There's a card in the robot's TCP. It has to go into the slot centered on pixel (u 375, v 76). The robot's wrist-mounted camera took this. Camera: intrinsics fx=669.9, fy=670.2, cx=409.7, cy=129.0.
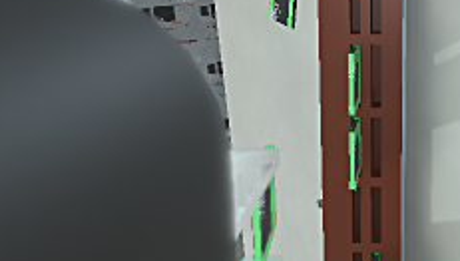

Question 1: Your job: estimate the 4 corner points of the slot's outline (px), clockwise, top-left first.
x=370, y=44, x=380, y=45, x=380, y=107, x=371, y=107
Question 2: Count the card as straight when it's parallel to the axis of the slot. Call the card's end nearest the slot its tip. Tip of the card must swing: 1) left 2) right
2
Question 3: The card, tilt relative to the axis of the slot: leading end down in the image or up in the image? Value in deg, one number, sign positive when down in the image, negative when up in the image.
1
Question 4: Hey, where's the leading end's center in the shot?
x=271, y=184
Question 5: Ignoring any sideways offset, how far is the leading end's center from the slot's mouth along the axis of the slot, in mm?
Hard to tell when looking along the axis: roughly 69 to 97 mm. A look from the side would help.
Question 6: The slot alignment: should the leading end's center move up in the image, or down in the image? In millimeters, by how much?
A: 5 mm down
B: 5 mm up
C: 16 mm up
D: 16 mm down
C
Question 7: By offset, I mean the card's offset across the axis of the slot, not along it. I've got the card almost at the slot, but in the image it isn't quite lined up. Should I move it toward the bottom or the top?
top
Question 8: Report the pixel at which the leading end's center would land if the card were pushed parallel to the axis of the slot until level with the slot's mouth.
x=315, y=114
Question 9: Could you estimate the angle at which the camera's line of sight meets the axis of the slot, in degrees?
10°
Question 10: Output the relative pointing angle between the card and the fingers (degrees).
4°
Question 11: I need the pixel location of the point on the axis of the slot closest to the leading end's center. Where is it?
x=359, y=130
